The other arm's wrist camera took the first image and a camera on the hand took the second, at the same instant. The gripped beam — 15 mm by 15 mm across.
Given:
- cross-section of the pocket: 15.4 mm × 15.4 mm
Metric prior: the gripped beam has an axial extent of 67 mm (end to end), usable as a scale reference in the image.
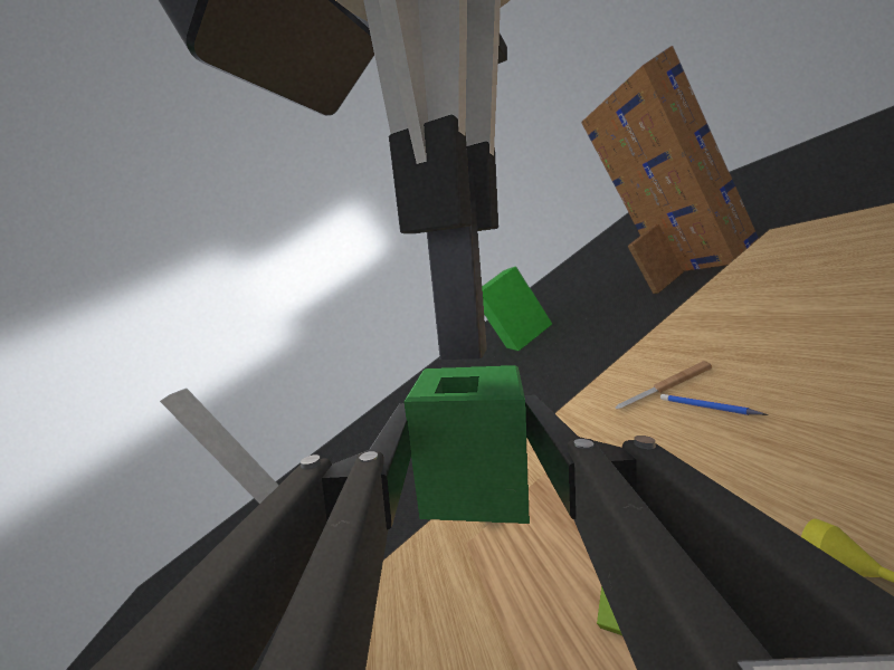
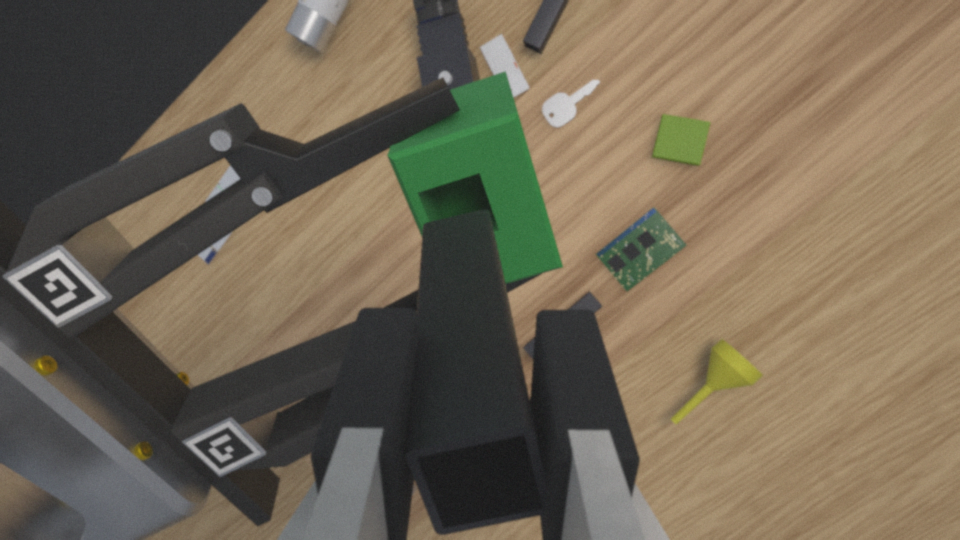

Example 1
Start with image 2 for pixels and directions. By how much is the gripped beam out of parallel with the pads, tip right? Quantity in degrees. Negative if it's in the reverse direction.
-4

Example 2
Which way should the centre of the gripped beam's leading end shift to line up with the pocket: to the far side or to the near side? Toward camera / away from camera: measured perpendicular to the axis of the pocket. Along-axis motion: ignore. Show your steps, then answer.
Image 2: tip at [463, 246], pocket at [459, 211]
Image 1: tip at [464, 353], pocket at [457, 384]
Let g be the gap along the axis, d the offset away from image 2's camera, and s the offset to the right in image 2
s ≈ 1.2 mm
In image 2 it looks 7.6 mm out along the axis: 0.4 g + 0.92 d - 0.01 s = 7.6
In image 1 it looks 10.9 mm out along the axis: 0.92 g - 0.19 d + 0.33 s = 10.9
Solving: g = 12.0 mm, d = 3.0 mm
Final answer: near side

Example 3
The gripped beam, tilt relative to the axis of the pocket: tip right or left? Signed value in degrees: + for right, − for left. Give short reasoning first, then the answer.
Tip at [463, 246]
50 mm back along its center line: [474, 392]
If it were straight, that would be at [458, 401]
The difference has a component of 15.7 px right
At about 6.86 px/mm, that's 15.7 / 6.86 = 2.3 mm
Its back end leans asin(2.3 / 50) = 3° that way, so its tip points left
Final answer: -3

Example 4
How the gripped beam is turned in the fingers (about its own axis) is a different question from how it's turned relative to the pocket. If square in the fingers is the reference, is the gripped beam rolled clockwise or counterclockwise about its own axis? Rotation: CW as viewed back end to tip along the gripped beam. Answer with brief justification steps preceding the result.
Across its tip, its midline runs from [430, 253] to [495, 238]
Square in the fingers, that would run from [429, 246] to [496, 245]
So it's rolled about 13° counterclockwise
Final answer: counterclockwise

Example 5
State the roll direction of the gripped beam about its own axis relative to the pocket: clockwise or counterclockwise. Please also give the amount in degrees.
clockwise, 6°

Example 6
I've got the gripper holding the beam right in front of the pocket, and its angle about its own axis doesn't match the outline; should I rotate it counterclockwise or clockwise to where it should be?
Rotate it 6° counterclockwise.

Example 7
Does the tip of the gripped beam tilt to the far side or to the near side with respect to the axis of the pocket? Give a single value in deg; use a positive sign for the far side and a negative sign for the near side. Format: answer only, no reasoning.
2

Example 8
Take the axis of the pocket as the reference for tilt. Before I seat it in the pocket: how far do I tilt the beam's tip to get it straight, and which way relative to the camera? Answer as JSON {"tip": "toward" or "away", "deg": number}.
{"tip": "toward", "deg": 2}
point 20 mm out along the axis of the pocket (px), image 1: [453, 333]
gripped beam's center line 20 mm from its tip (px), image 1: [459, 299]
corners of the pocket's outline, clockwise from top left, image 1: [441, 377], [479, 376], [477, 392], [434, 393]
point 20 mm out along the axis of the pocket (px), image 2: [457, 250]
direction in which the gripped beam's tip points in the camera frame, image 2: [-0.06, -0.46, 0.88]
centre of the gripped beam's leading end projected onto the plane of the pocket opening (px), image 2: [463, 223]
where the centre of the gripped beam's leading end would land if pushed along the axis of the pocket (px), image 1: [466, 384]
